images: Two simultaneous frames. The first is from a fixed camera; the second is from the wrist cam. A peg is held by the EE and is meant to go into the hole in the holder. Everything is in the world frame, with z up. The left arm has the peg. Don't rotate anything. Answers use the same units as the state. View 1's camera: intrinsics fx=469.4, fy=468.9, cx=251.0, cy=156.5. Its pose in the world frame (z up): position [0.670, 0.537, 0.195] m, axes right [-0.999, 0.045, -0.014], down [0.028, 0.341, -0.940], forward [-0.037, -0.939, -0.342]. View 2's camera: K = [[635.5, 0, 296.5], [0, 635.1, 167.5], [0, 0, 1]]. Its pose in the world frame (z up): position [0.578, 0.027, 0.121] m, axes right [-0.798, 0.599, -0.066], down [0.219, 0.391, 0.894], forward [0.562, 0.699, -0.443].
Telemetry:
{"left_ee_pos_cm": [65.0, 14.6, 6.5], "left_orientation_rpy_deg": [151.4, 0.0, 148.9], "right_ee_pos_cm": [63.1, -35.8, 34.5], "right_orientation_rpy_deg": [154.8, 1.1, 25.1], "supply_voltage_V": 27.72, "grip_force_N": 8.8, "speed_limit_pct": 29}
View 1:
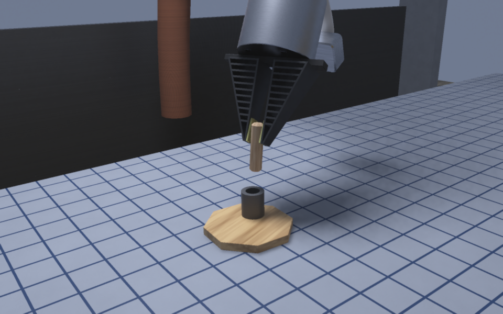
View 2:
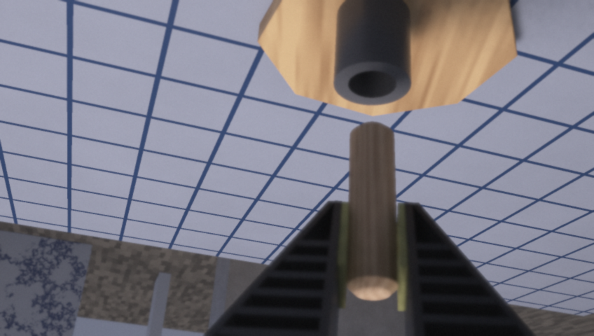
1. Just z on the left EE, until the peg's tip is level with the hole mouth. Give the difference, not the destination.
[0.0, 0.0, -1.8]

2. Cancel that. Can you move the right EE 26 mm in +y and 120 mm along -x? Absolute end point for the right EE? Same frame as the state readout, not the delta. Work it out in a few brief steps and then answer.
Now at [63.1, -35.8, 34.5]
Move by [-12.0, 2.6, 0.0]
x: 63.1 - 12.0 = 51.1
y: -35.8 + 2.6 = -33.2
z: 34.5 + 0.0 = 34.5
Answer: [51.1, -33.2, 34.5]
